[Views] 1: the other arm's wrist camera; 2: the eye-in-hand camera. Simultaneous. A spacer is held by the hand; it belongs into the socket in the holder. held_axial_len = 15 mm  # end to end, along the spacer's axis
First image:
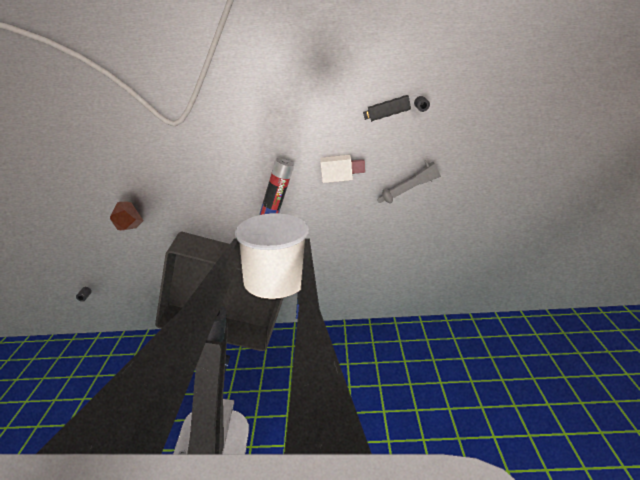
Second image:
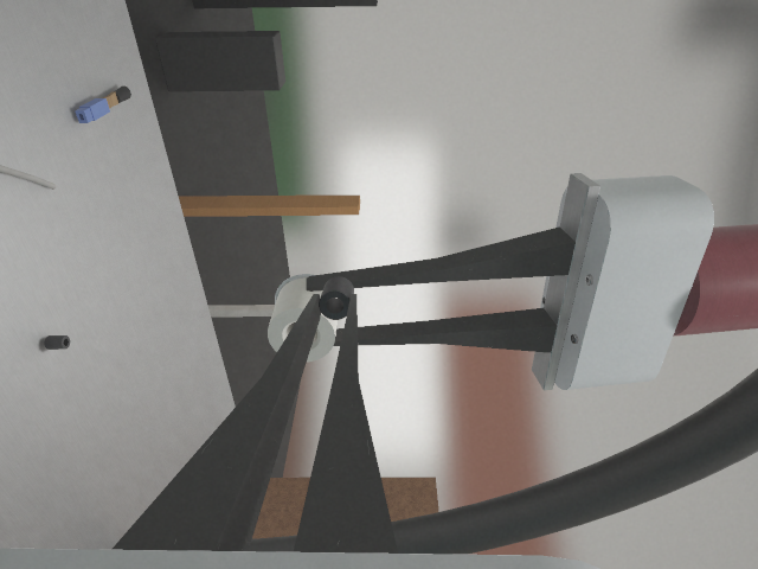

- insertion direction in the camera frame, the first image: [0.00, -0.88, -0.48]
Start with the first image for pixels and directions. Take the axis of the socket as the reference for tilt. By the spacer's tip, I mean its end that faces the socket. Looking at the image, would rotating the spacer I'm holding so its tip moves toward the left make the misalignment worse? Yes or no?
No
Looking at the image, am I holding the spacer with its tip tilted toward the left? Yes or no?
No
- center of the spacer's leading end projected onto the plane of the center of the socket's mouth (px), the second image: (339, 284)
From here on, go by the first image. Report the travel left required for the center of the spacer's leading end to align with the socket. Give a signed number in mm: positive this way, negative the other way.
-30.3
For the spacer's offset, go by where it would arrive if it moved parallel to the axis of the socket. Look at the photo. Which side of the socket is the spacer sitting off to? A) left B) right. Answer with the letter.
A
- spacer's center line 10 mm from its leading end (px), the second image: (336, 300)
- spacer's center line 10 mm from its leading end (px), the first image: (211, 328)
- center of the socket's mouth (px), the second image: (301, 336)
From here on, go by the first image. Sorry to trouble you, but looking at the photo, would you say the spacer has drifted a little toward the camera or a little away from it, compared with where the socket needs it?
toward
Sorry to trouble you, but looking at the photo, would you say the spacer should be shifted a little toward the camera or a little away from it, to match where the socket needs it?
away
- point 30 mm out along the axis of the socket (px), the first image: (278, 327)
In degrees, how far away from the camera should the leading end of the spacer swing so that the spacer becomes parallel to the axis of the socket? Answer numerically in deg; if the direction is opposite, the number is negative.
4.1
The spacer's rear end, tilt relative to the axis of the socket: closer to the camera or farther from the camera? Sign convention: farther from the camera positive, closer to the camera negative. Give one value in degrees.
4.1
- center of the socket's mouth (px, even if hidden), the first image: (275, 279)
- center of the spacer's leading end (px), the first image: (212, 312)
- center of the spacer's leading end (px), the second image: (339, 290)
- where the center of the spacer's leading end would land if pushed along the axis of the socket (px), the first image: (210, 303)
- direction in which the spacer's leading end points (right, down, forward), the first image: [0.18, -0.85, -0.50]
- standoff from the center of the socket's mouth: 5.1 mm
